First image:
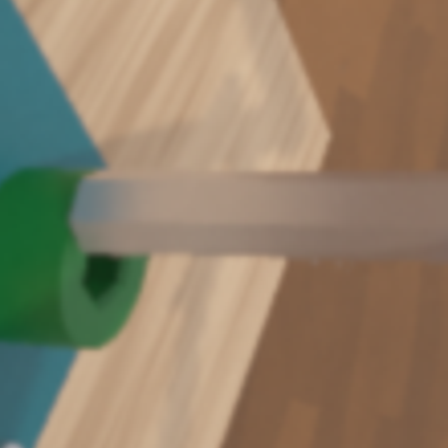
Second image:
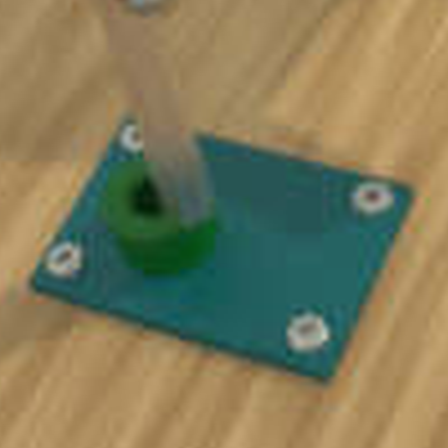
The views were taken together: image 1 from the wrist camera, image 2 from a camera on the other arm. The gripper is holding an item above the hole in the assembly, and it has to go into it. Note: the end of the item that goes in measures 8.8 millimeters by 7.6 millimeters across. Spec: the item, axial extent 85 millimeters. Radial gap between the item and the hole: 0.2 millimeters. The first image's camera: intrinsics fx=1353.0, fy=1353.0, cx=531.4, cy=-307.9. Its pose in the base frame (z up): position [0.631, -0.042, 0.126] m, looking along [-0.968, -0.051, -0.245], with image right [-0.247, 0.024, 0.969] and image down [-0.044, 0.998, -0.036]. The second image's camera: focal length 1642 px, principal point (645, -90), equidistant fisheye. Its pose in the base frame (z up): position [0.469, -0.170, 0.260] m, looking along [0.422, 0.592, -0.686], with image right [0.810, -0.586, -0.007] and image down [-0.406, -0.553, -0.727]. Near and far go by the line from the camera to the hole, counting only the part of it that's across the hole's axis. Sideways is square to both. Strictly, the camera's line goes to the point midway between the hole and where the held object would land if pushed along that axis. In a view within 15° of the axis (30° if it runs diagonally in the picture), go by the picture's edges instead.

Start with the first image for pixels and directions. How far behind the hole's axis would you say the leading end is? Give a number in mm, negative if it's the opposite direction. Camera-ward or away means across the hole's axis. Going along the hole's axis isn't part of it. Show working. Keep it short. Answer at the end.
The first image: leading end at (89, 210), hole at (108, 259)
The second image: leading end at (190, 209), hole at (153, 195)
Let g be the gap along the axis, d the offset away from the first image's camera, and s the offset downward in the first image
s ≈ -4.8 mm
In the first image it looks -2.9 mm out along the axis: 0.87 g + 0.5 d + 0.01 s = -2.9
In the second image it looks 5.1 mm across the axis (right is positive): -0.98 d + 0.22 s = 5.1
Solving: g = 0.3 mm, d = -6.3 mm
=> -6.3

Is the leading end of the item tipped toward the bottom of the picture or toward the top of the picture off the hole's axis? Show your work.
Leading end at (89, 210)
30 mm back along its center line: (346, 214)
If it were straight, that would be at (348, 227)
The difference has a component of 12.2 px toward the top of the picture
At about 10.46 px/mm, that's 12.2 / 10.46 = 1.2 mm
Its rear end leans asin(1.2 / 30) = 2° that way, so its leading end points toward the bottom of the picture
=> down

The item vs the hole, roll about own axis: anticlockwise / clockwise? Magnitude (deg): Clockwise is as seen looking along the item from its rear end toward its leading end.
clockwise, 13 degrees

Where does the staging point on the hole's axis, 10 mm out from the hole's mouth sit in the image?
(190, 265)

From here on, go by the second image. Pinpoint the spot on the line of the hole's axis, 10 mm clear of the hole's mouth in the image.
(139, 159)

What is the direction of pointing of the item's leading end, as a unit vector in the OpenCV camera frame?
[-0.03, 0.71, 0.71]

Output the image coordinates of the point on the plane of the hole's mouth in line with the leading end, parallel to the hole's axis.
(190, 210)

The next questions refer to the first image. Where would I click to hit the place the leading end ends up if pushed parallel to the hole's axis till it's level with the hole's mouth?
(87, 210)

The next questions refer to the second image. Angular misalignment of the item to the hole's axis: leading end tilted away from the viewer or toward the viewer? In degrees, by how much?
away, 3 degrees

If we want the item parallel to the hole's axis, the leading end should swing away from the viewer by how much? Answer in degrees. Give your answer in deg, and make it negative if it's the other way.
-3

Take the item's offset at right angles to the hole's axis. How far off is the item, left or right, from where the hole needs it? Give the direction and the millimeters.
5.2 mm right

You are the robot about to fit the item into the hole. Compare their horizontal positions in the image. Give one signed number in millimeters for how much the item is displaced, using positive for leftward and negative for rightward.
-5.2 mm
